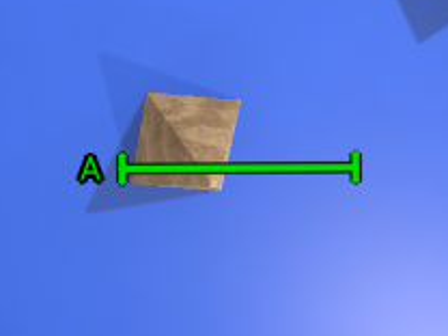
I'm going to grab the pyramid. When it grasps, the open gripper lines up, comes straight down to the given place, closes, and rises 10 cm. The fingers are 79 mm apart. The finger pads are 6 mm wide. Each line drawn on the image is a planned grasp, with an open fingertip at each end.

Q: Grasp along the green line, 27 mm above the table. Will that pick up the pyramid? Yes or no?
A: Yes
